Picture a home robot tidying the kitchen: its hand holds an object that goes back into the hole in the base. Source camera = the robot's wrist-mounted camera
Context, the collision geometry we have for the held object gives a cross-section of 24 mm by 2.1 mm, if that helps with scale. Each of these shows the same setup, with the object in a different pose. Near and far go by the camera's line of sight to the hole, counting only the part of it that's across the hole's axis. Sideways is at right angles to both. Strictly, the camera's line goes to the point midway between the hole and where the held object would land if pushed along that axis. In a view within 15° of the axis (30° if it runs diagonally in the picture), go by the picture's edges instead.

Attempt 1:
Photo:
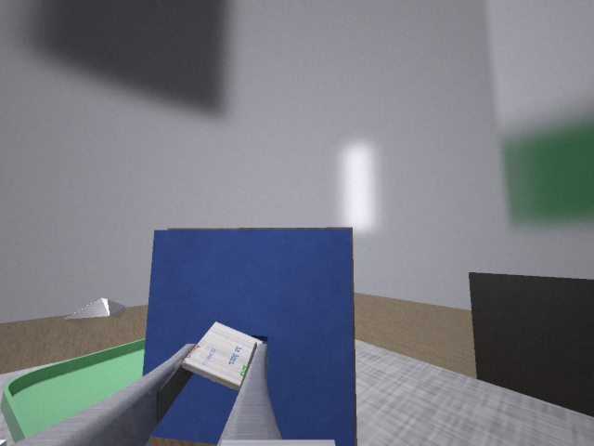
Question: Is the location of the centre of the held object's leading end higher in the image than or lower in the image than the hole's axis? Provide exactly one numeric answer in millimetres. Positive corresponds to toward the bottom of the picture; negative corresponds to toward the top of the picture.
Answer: -4.7
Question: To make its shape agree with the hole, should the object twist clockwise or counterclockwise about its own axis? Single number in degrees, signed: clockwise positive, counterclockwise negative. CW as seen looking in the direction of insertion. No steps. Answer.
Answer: -23
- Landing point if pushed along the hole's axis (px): (244, 327)
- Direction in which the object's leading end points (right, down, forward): [0.00, 0.00, 1.00]

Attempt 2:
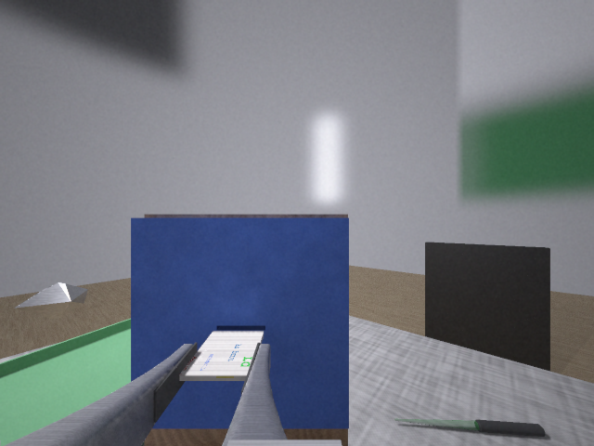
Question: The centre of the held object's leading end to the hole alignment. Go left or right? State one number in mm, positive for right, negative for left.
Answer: 0.0
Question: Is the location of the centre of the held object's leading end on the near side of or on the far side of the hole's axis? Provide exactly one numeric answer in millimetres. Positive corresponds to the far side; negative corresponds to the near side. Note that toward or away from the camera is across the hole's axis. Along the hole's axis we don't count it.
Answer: 0.0
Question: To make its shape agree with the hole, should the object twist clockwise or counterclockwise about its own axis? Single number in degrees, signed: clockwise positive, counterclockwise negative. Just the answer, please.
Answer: 0
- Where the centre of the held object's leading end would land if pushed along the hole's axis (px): (241, 328)
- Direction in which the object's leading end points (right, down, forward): [0.00, 0.00, 1.00]

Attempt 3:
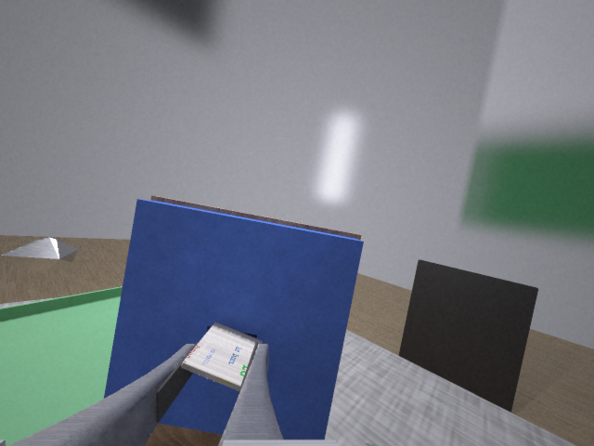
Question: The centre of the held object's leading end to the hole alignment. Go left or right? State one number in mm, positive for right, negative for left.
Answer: -2.8
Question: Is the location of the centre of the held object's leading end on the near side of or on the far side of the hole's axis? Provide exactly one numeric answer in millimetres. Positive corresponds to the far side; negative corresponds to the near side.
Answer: -2.0
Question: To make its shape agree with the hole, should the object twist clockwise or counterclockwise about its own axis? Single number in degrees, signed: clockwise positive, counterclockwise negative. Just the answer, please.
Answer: -11
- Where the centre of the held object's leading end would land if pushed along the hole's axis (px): (239, 331)
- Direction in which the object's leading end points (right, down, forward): [0.00, 0.00, 1.00]

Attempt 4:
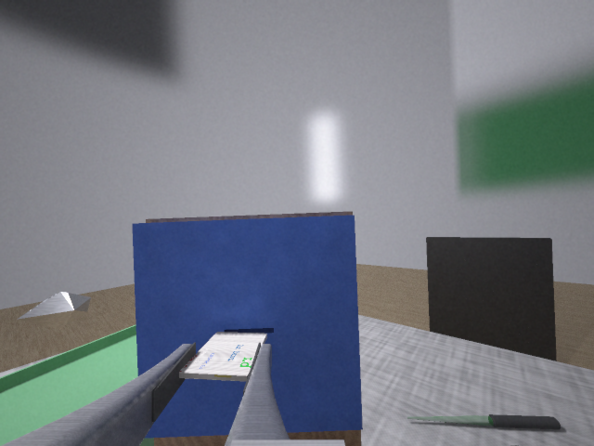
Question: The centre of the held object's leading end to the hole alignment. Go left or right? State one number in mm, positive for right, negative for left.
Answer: 2.3
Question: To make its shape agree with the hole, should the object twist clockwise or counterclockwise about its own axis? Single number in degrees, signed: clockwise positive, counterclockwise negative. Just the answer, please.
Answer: -2
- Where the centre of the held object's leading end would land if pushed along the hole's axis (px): (243, 331)
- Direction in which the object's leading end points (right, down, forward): [0.07, 0.03, 1.00]

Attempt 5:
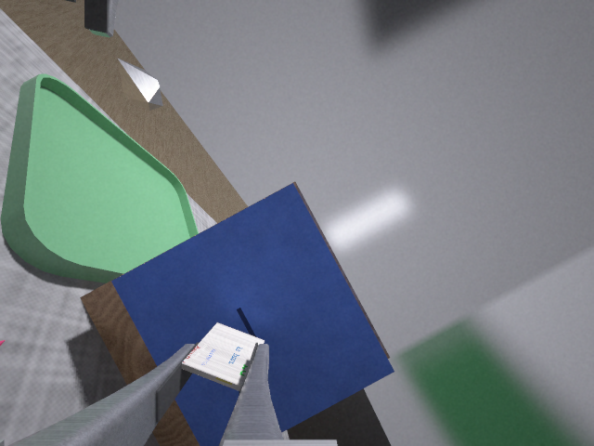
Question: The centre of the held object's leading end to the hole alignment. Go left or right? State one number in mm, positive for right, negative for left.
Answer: 3.4
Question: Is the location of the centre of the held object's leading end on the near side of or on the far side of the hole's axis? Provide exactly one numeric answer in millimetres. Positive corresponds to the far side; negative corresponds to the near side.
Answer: -0.4
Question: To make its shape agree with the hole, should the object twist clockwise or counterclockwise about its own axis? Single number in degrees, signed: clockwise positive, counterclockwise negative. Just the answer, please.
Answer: 42
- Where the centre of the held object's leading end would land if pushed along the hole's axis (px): (244, 325)
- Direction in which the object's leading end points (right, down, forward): [0.04, 0.00, 1.00]

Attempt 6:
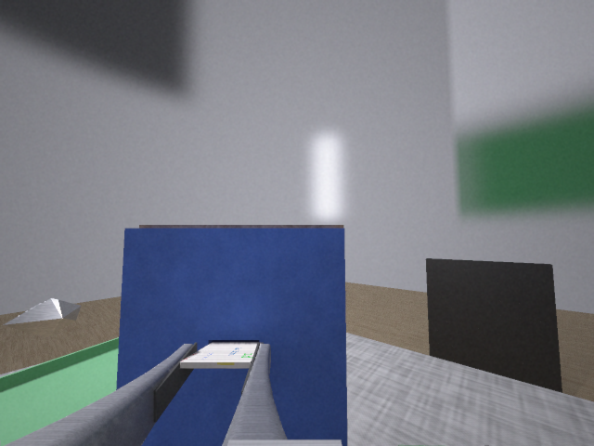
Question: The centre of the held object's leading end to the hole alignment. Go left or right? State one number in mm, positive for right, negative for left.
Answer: -2.2
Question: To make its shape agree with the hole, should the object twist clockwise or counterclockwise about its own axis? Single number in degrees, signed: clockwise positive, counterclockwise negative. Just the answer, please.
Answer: 0
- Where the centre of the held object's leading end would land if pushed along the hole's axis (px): (239, 342)
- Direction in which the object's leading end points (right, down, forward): [0.00, 0.28, 0.96]

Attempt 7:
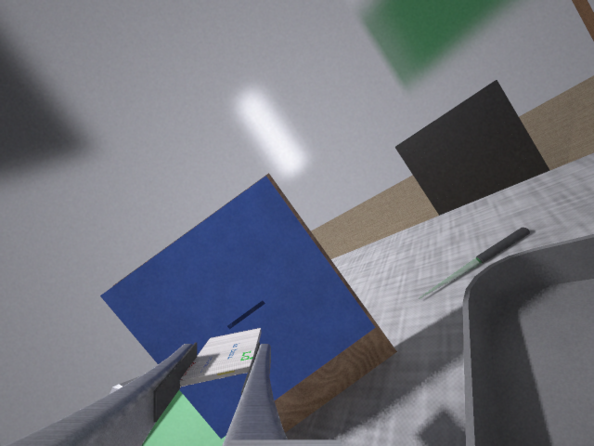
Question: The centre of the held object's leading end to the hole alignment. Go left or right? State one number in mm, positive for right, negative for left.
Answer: 1.3
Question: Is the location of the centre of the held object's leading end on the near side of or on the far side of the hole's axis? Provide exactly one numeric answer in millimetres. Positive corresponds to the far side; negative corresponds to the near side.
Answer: 1.7
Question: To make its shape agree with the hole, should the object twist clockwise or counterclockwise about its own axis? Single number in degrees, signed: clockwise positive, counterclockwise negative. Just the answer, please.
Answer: -26
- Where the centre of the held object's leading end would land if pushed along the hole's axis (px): (242, 316)
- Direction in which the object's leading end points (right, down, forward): [-0.05, 0.04, 1.00]

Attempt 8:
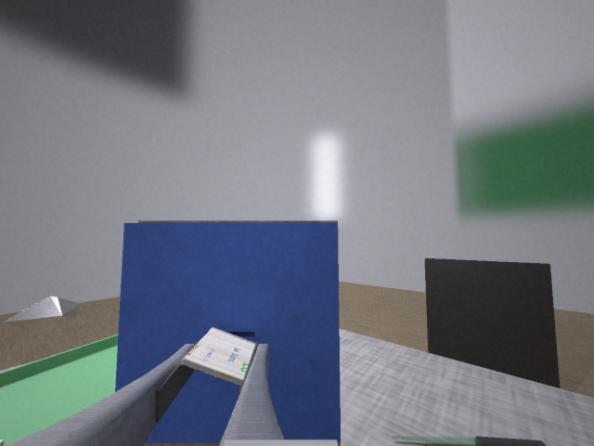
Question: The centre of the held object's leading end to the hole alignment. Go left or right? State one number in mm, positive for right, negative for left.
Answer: -3.9
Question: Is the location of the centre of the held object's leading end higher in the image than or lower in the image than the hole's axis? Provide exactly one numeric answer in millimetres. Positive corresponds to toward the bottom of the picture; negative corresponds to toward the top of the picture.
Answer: -0.1
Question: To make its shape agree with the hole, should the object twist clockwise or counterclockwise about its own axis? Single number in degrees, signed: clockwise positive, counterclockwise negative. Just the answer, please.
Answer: -20
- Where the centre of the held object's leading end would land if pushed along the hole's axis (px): (238, 333)
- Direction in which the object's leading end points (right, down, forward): [-0.05, 0.11, 0.99]
